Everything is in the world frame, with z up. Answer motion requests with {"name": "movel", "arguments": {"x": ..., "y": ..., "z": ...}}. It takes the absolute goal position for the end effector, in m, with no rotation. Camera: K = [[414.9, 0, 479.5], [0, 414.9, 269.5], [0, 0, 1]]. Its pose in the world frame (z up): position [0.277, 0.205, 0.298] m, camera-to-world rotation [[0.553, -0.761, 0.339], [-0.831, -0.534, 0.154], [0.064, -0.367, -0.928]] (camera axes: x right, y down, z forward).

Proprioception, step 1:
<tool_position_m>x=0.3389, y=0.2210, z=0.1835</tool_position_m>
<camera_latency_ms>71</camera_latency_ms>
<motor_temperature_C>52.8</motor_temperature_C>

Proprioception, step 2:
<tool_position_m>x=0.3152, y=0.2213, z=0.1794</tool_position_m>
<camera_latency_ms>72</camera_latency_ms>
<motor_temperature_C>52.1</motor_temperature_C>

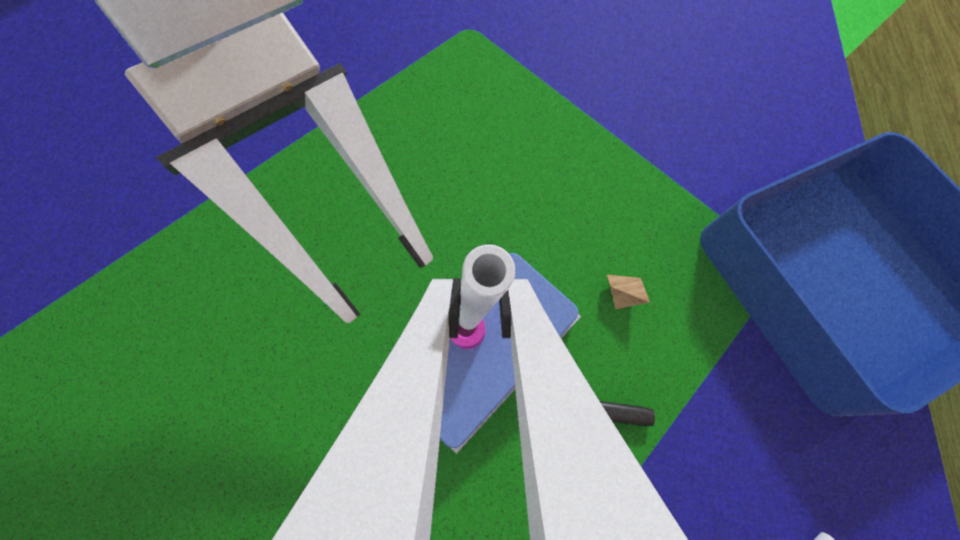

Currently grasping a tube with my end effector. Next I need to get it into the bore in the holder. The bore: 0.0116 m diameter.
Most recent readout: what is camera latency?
72 ms

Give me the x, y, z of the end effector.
x=0.3152, y=0.2213, z=0.1794

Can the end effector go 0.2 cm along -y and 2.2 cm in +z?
{"name": "movel", "arguments": {"x": 0.3152, "y": 0.2193, "z": 0.2014}}
